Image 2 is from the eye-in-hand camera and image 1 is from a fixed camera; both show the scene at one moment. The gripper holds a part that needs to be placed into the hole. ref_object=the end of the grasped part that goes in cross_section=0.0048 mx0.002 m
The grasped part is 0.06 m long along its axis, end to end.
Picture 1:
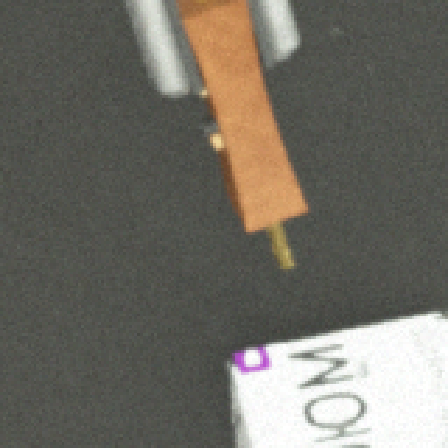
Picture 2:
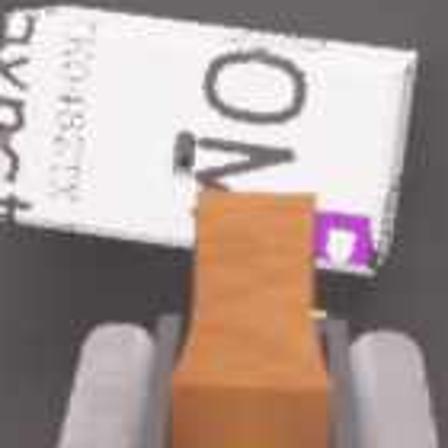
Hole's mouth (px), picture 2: [183, 155]
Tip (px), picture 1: [284, 260]
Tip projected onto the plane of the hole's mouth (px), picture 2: [292, 180]
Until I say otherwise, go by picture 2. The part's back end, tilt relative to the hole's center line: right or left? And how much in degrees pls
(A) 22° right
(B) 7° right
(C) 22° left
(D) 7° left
B
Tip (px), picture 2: [256, 217]
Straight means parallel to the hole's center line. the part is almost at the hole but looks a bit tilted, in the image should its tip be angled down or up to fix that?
its tip should be angled down.
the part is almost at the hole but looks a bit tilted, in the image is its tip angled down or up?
its tip is angled up.
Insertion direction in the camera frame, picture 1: [0.10, 0.84, 0.54]
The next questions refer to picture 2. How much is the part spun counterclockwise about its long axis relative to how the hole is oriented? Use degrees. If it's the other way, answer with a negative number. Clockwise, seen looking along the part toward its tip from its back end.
5
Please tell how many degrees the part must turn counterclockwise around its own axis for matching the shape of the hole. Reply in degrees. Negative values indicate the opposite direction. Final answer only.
-5
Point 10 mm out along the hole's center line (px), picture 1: [358, 323]
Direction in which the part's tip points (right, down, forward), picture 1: [0.27, 0.88, 0.40]
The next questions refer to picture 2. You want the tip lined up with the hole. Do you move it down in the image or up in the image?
Up
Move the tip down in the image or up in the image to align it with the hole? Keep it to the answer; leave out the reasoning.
Up
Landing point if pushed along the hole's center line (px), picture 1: [293, 376]
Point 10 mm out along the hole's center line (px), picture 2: [164, 167]
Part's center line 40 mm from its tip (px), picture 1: [217, 37]
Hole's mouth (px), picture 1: [360, 367]
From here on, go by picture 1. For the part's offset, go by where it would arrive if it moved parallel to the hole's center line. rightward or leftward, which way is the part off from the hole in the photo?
leftward
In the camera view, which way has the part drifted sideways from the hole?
To the left
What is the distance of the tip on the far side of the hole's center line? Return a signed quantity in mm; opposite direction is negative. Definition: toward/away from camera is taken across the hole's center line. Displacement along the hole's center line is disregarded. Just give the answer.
-1.3
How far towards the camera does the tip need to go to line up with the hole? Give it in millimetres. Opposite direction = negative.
-1.3
